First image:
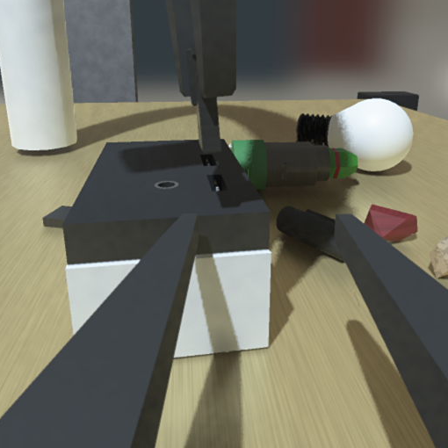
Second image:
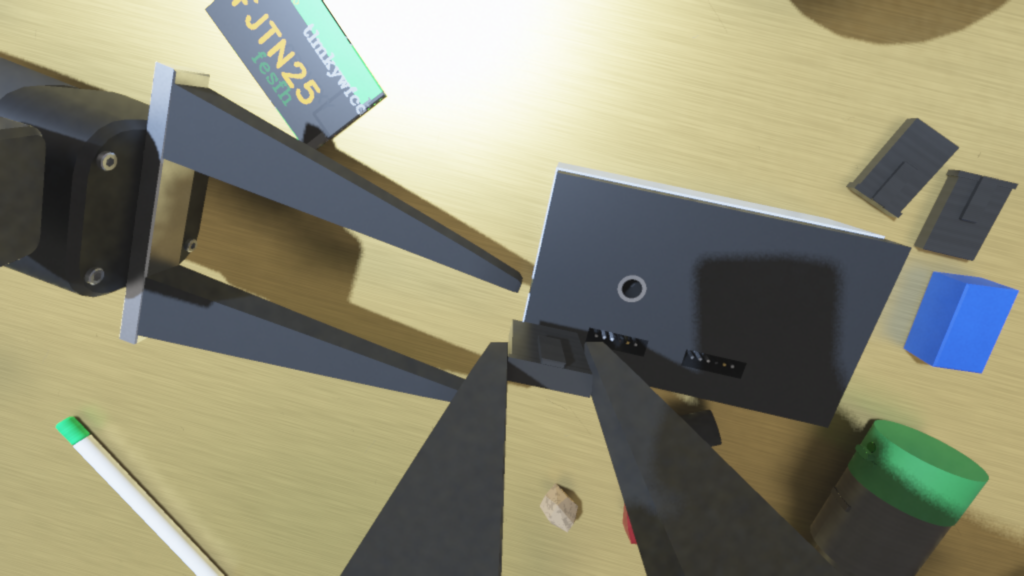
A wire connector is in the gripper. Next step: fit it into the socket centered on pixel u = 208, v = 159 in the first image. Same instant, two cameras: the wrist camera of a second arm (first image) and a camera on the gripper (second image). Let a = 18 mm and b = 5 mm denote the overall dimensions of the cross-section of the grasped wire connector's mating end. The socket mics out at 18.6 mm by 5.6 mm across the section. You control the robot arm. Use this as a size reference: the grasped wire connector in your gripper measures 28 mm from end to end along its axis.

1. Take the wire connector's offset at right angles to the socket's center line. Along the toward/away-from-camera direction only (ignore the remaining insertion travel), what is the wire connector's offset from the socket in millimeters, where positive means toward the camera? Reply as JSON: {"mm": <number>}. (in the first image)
{"mm": 53.8}
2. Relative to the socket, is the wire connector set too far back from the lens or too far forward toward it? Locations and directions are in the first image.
Too far forward toward the lens, 53.8 mm.
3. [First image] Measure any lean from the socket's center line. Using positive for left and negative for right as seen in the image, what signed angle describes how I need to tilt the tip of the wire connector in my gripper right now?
4.4°
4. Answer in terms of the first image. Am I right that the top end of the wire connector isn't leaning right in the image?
Yes
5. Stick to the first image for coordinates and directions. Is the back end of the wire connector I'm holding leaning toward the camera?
No.
